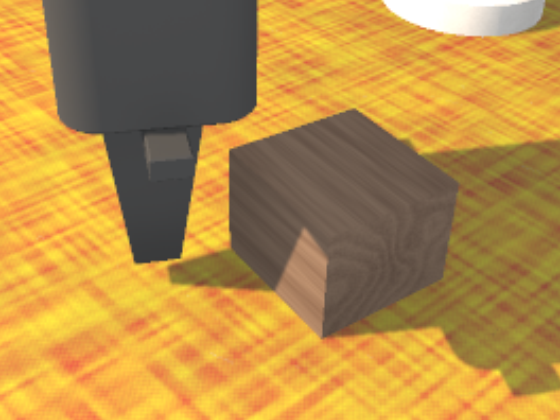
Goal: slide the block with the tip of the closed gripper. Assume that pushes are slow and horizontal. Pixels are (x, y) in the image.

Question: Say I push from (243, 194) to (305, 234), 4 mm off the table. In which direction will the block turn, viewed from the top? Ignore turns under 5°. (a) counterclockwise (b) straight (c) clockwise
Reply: b
